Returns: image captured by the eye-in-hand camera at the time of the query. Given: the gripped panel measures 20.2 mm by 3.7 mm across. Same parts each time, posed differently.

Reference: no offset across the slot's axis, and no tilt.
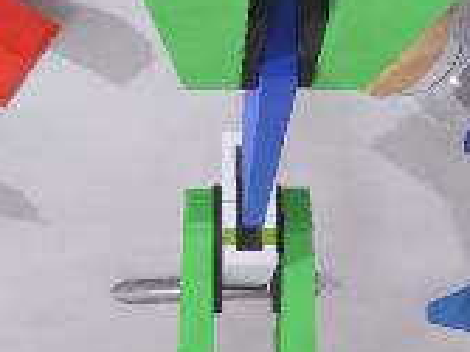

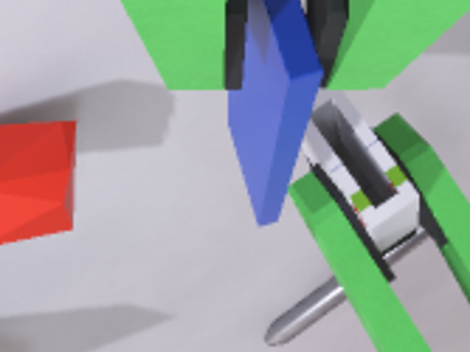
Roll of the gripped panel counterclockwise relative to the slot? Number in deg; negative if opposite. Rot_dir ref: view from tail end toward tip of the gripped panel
-17.5

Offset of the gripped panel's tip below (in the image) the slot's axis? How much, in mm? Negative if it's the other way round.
+4.1

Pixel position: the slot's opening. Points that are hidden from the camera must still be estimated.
(352, 153)

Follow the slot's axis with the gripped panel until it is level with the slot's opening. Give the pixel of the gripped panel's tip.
(256, 177)

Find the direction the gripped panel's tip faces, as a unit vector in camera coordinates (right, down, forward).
[0.01, 0.26, 0.96]

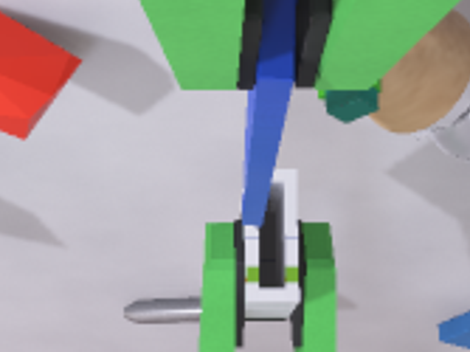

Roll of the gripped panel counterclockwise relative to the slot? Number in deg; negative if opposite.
-3.0

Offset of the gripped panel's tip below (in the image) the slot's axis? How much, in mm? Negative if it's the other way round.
-7.4

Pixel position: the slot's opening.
(271, 234)

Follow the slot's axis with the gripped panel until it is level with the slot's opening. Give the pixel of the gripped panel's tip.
(249, 198)

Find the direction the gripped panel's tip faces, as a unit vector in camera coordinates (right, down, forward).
[0.01, 0.26, 0.96]

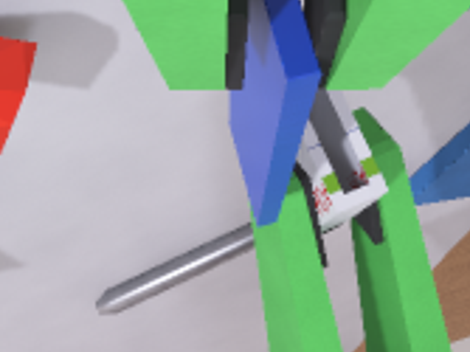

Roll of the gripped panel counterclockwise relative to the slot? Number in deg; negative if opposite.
-9.4

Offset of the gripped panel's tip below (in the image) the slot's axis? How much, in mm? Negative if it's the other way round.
+7.4

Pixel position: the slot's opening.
(332, 135)

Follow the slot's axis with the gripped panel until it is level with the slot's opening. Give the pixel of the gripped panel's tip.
(251, 173)

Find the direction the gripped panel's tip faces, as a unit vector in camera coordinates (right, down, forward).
[0.01, 0.26, 0.96]

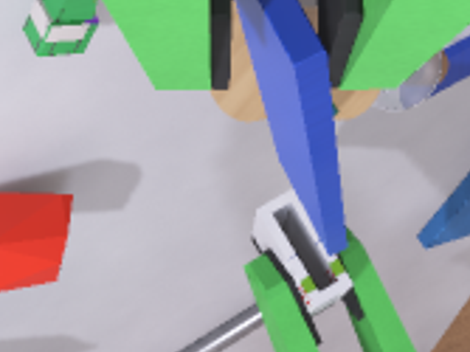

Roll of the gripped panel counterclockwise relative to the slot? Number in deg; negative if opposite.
-4.7

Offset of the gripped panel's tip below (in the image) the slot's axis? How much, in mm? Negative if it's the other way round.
+2.1

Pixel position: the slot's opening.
(304, 246)

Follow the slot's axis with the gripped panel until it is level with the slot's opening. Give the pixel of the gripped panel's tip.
(289, 255)

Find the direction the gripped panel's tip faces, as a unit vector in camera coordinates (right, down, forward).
[0.13, 0.33, 0.93]

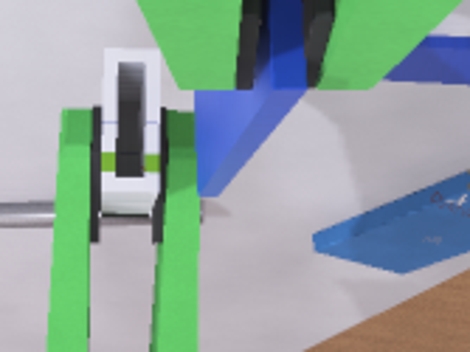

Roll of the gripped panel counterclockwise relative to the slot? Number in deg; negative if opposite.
+2.4

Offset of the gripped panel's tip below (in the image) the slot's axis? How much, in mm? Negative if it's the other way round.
+4.8

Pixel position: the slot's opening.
(131, 119)

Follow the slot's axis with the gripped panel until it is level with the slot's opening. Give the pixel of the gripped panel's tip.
(204, 145)

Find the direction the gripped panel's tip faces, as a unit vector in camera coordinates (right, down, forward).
[-0.09, 0.20, 0.98]

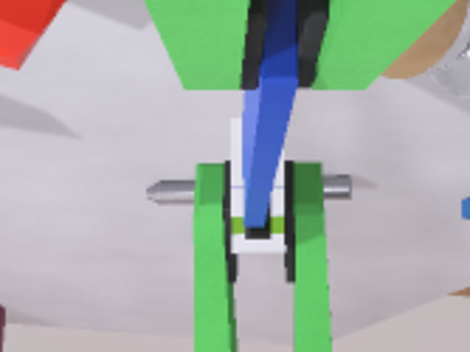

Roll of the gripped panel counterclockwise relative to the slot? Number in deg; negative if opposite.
0.0

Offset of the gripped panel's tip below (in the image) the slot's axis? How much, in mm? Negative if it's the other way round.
-1.8

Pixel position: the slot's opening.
(257, 184)

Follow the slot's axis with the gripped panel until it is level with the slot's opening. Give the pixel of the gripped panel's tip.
(255, 176)

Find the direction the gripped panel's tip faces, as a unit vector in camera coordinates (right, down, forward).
[0.01, 0.26, 0.96]

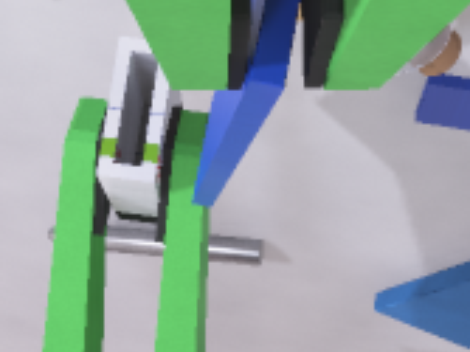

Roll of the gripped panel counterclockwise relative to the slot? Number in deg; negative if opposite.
-3.0

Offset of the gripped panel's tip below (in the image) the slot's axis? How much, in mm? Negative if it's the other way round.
+8.9

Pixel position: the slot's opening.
(136, 108)

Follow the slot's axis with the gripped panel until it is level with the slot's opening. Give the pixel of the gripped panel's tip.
(212, 154)

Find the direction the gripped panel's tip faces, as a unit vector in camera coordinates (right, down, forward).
[-0.08, 0.22, 0.97]
